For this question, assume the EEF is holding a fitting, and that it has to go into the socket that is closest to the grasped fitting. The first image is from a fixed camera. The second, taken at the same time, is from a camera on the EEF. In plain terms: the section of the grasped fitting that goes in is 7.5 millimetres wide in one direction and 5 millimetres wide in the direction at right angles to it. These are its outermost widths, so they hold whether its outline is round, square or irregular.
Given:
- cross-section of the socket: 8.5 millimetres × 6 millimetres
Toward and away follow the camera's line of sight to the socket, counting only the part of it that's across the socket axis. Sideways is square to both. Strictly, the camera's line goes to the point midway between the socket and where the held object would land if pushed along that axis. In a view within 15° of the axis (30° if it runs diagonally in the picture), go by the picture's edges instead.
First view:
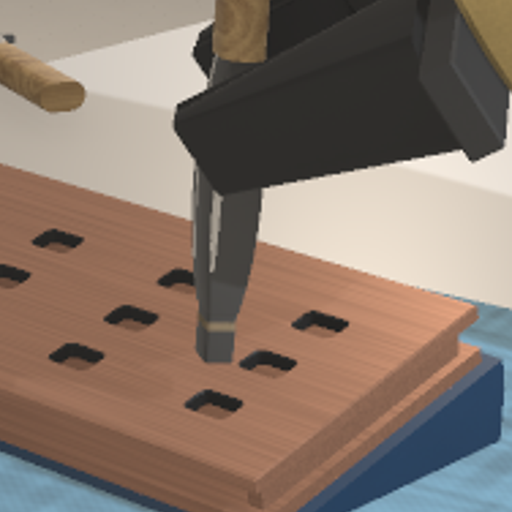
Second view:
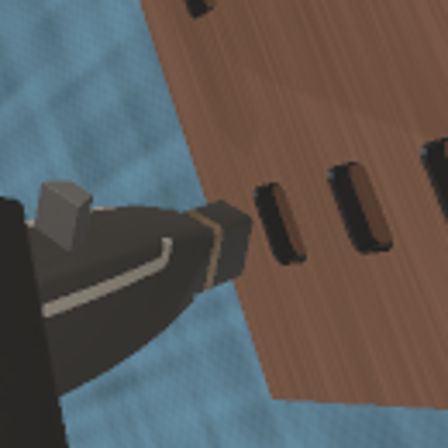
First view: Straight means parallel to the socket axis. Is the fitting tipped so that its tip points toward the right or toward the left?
Its tip points toward the left.
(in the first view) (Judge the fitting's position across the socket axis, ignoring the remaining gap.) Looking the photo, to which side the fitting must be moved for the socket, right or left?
Left
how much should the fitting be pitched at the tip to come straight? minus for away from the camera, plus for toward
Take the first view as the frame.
-13.5°
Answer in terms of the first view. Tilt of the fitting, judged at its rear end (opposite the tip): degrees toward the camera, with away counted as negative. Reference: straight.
-13.5°
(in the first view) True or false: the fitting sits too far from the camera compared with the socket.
True
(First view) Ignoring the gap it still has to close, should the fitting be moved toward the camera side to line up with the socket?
Yes
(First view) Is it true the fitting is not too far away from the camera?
No
